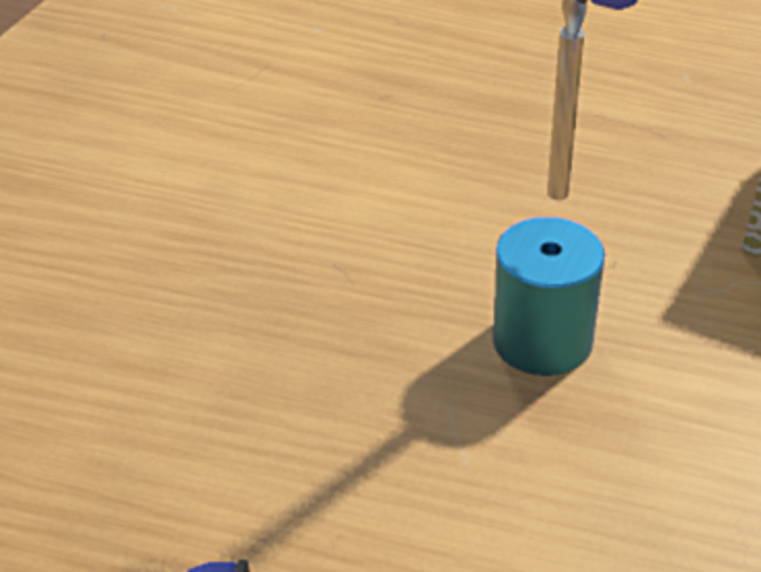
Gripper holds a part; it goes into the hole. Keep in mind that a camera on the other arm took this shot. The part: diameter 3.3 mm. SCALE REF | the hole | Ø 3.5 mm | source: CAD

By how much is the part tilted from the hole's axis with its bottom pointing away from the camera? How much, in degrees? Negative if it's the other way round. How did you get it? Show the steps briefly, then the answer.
If it were straight, the part would be seen about 53° from end-on
It's seen about 53° from end-on
Its tail end leans 53 - 53 = 0°
So: 0
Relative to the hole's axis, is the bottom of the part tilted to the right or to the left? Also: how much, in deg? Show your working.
Bottom at [557, 195]
20 mm back along its center line: [568, 73]
If it were straight, that would be at [568, 73]
The difference has a component of 0.0 px to the right
At about 7.48 px/mm, that's 0.0 / 7.48 = 0.0 mm
Its tail end leans asin(0.0 / 20) = 0° that way
So: 0°
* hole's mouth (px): [551, 249]
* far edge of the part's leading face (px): [558, 188]
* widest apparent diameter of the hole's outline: 23 px
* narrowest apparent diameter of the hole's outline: 15 px
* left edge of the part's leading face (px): [546, 194]
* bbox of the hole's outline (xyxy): [539, 241, 562, 256]
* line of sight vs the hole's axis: 51°
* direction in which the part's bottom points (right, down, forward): [-0.08, 0.68, 0.72]
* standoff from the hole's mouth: 8.9 mm
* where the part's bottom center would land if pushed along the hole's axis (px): [553, 242]
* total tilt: 0°
